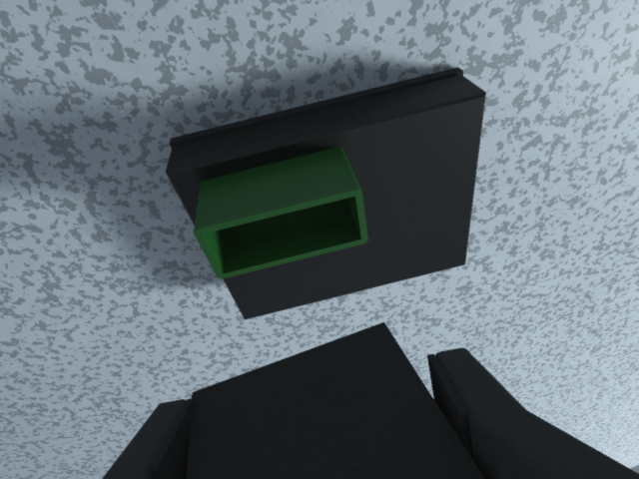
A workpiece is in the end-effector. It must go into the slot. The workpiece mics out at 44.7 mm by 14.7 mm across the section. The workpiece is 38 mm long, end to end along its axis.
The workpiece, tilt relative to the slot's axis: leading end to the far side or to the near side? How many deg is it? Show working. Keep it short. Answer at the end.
If it were straight, the workpiece would be seen about 61° from end-on
It's seen about 47° from end-on
Its back end leans 61 - 47 = 14° to the near side, so its leading end points to the far side
Answer: far side, 14 degrees
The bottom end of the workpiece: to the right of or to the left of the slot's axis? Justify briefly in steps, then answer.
Leading end at (298, 376), slot at (285, 236)
Gap along the axis ≈ 47.0 mm
Pushed straight in, it lands at (280, 243)
Its miss has a component of 5.8 px left
Scale that way ≈ 3.1 px/mm
Offset = 5.8 / 3.1 = 1.9 mm
Answer: left
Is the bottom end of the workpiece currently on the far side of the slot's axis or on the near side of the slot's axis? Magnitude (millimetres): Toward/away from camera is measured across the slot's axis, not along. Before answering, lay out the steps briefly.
Leading end at (298, 376), slot at (285, 236)
Gap along the axis ≈ 47.0 mm
Pushed straight in, it lands at (280, 243)
Its miss has a component of 6.0 px to the far side
Scale that way ≈ 2.33 px/mm
Offset = 6.0 / 2.33 = 2.6 mm
Answer: far side, 2.6 mm
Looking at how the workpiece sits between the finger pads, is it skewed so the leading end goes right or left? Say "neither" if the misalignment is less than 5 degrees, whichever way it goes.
left
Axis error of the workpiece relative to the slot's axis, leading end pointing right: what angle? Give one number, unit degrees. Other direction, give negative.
-6
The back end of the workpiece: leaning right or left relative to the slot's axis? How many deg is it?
right, 6 degrees
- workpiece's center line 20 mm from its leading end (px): (319, 455)
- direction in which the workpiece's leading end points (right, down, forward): [-0.24, -0.42, 0.87]
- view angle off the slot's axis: 40 degrees
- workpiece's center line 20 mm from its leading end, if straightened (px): (311, 471)
